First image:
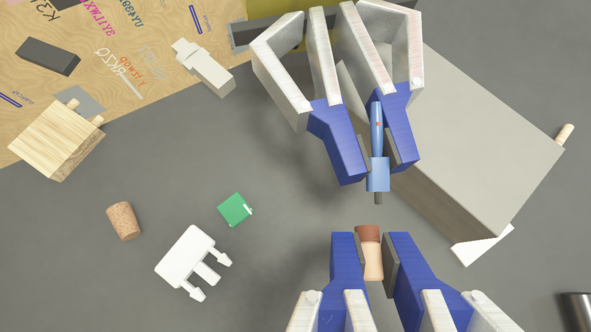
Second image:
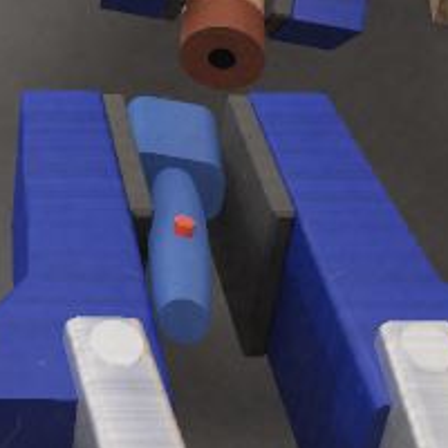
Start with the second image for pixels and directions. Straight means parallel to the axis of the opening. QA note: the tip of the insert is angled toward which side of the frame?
Left
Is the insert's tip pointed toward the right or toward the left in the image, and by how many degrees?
Toward the left, 4°
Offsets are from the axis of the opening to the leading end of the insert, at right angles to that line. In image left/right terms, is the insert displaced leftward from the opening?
Yes
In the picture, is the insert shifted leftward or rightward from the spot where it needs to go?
It's shifted leftward.
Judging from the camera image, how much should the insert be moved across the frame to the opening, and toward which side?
6.7 mm toward the right
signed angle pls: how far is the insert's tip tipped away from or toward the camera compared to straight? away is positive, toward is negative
+21°
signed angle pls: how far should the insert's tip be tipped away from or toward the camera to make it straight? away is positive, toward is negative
-21°
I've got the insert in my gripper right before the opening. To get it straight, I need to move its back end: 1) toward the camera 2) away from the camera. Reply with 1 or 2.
2
